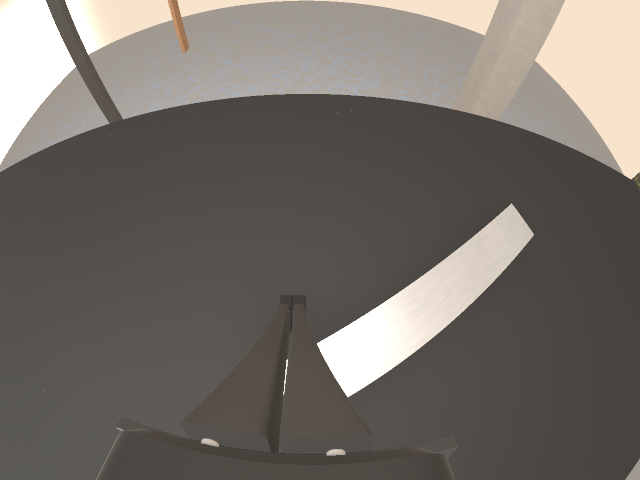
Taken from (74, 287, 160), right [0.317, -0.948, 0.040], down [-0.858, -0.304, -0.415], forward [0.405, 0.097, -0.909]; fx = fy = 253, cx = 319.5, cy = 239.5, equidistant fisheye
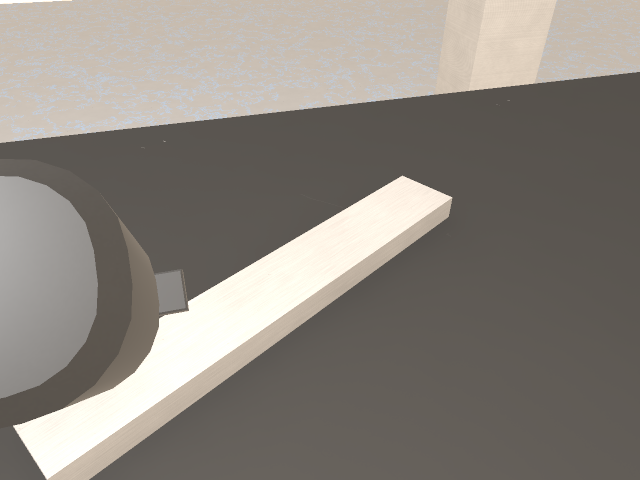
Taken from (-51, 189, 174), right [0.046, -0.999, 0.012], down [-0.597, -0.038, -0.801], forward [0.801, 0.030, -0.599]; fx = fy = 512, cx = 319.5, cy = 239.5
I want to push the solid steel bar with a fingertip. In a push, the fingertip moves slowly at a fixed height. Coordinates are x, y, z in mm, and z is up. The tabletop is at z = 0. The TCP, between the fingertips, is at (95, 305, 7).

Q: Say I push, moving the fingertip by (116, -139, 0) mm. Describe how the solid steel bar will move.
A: It slides along with almost no turn.
